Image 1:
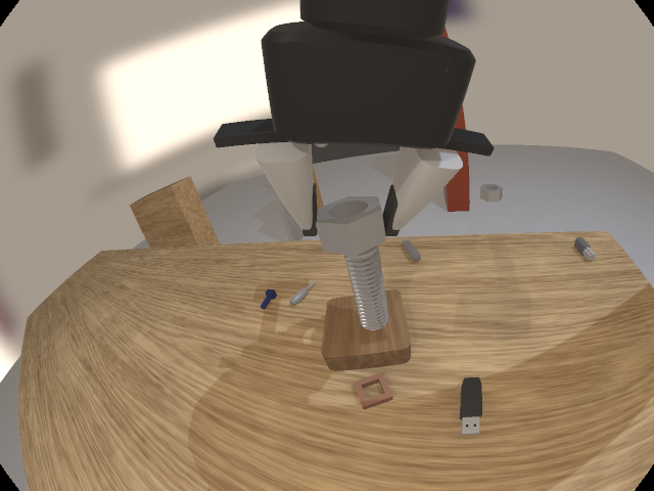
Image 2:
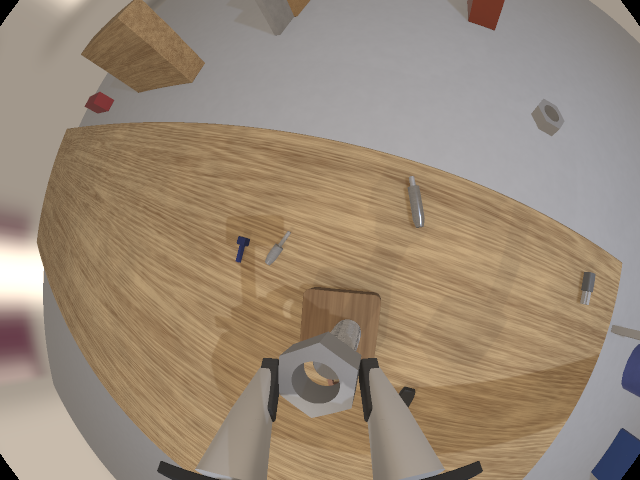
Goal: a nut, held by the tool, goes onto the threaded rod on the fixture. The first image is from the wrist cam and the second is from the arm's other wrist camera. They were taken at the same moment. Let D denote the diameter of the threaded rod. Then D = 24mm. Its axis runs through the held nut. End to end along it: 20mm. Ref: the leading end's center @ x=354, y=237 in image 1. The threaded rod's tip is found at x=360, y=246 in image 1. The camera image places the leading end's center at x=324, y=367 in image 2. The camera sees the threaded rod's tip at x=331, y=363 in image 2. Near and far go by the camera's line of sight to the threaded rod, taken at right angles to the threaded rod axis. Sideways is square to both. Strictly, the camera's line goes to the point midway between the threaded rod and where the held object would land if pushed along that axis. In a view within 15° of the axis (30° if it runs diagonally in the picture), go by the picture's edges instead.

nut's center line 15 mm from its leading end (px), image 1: x=349, y=216
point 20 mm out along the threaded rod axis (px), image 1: x=354, y=218
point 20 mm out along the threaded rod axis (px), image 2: x=323, y=377
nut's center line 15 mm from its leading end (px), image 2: x=317, y=378
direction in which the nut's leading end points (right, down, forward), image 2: [0.24, 0.11, 0.96]
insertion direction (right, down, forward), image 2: [0.24, 0.11, 0.96]
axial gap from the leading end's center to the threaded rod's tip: 7.1 mm
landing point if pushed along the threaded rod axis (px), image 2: x=327, y=362
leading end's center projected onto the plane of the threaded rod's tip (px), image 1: x=356, y=247

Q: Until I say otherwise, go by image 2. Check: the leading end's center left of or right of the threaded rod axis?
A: left

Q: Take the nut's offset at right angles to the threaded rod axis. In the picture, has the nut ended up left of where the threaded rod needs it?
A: Yes

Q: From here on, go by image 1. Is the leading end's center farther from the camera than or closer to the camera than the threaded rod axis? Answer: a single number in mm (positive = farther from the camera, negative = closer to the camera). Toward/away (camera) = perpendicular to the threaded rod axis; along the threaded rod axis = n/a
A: 0.0
